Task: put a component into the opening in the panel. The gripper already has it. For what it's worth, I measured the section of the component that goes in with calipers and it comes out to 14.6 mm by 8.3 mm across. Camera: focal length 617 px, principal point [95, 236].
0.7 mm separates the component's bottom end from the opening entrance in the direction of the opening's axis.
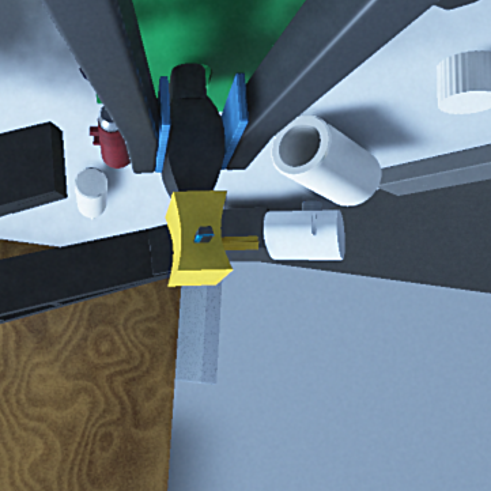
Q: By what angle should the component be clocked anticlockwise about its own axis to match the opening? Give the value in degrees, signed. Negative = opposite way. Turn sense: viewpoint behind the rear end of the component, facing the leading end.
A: 1
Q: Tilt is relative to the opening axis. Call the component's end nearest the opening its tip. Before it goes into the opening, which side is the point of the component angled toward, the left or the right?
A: It's angled toward the left.
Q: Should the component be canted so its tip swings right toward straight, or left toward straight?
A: Right
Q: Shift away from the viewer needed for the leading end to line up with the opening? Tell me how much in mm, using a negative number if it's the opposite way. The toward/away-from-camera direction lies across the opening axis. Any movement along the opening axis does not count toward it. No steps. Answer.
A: 2
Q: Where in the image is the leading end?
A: [186, 77]
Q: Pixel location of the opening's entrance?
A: [191, 78]
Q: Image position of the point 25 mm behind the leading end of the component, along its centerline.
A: [191, 172]
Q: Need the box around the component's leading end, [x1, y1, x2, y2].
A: [169, 63, 204, 89]
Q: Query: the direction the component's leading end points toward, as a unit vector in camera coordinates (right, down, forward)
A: [-0.02, -0.98, 0.22]
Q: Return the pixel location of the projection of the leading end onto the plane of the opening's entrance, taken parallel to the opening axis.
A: [186, 74]
